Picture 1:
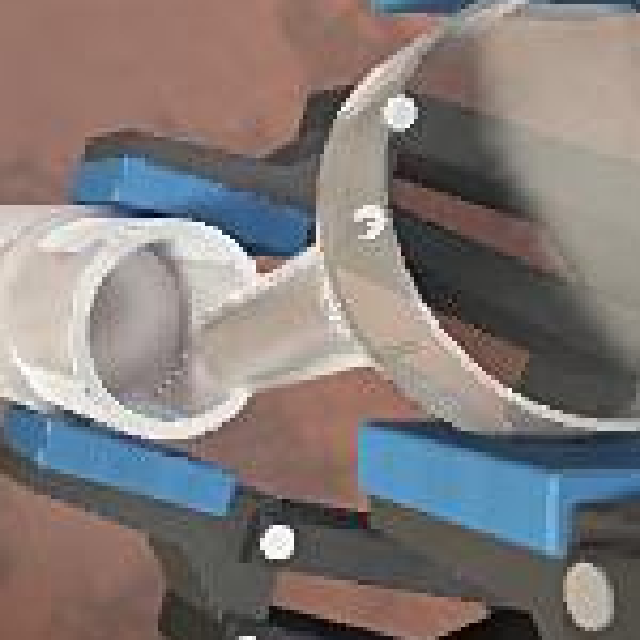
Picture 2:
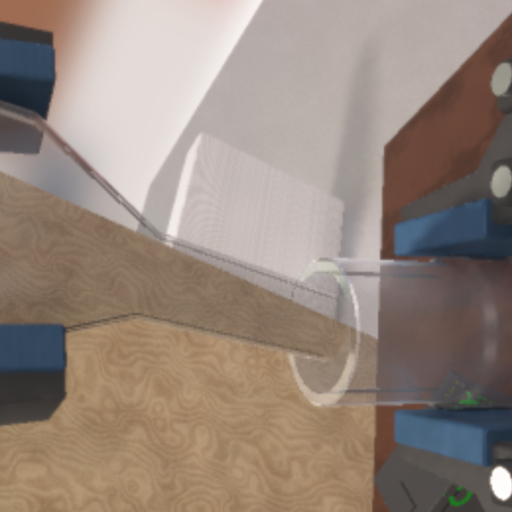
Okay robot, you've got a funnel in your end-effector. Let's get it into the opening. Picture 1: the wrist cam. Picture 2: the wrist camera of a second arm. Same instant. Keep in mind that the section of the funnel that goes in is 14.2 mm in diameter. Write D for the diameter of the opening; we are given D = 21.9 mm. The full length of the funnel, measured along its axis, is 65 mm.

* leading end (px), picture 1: [242, 345]
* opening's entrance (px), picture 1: [173, 329]
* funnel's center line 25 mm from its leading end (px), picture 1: [344, 302]
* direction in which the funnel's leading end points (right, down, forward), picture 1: [-0.23, 0.23, 0.95]
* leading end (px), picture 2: [333, 328]
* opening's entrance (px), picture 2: [318, 332]
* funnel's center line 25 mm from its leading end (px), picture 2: [191, 288]
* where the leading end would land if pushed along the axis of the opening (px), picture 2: [342, 328]
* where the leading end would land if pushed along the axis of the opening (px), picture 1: [236, 344]
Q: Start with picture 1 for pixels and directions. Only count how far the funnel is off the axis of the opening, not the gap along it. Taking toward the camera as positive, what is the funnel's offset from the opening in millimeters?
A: -8 mm
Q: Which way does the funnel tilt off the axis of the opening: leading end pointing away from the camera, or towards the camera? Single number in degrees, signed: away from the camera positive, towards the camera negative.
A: 4
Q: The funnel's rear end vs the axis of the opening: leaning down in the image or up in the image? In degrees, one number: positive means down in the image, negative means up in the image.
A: -15
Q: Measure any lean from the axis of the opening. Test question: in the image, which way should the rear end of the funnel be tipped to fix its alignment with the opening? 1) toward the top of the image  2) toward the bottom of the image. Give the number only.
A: 2
